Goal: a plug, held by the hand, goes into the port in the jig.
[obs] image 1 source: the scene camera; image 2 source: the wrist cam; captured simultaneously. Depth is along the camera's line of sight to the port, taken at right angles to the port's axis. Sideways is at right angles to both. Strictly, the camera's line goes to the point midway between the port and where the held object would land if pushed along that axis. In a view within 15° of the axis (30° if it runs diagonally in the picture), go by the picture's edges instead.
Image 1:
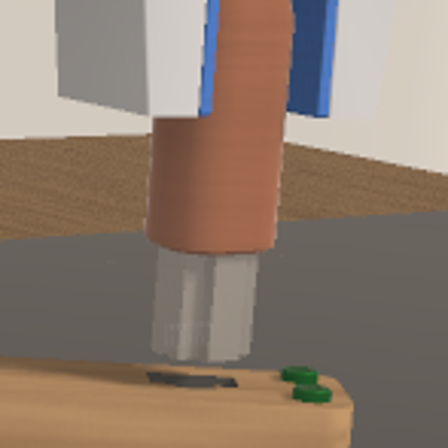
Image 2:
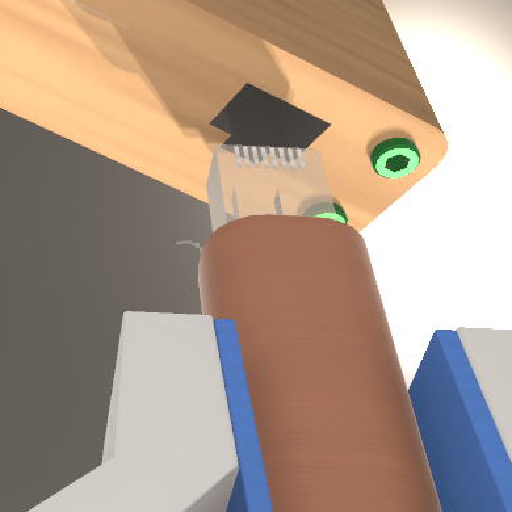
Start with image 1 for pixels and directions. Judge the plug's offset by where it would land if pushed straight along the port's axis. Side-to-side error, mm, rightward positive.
1 mm
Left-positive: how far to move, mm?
1 mm
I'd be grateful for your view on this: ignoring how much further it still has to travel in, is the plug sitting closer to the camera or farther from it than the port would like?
closer
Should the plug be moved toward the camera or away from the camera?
away from the camera
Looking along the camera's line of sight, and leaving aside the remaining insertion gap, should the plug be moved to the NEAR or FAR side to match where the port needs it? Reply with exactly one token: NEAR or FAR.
FAR
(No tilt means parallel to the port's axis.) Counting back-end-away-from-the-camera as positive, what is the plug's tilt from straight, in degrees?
-2 degrees
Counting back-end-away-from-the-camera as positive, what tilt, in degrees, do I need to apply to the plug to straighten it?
2 degrees
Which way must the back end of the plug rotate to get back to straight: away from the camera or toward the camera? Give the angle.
Away from the camera, 2°
